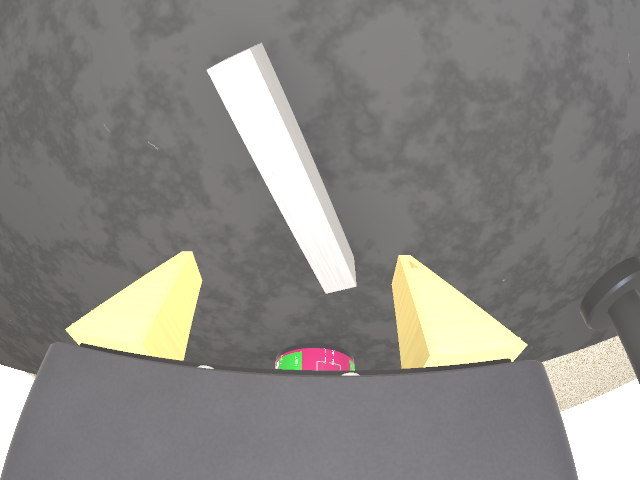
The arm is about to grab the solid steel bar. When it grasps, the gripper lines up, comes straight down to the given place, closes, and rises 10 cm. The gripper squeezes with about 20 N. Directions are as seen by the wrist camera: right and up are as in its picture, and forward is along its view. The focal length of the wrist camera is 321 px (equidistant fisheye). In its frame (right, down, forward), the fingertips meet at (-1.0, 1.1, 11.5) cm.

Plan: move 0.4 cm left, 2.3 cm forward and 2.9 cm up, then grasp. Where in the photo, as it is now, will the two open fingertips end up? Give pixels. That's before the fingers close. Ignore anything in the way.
(208, 199) and (373, 199)

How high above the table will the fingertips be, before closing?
2.7 cm

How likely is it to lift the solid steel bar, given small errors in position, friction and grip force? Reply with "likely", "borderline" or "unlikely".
unlikely
